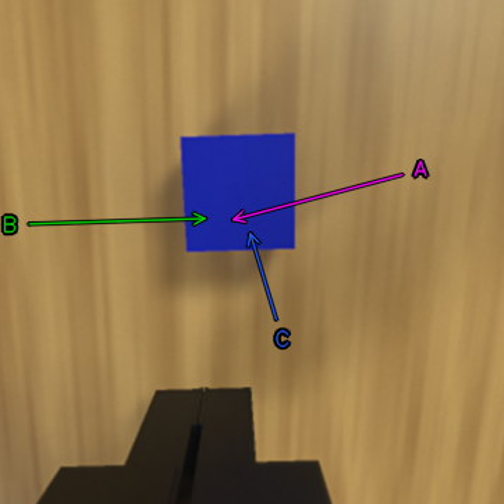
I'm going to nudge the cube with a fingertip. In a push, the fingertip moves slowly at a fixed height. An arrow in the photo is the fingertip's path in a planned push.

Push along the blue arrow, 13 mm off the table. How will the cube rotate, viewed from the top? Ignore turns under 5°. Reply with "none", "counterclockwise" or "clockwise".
none
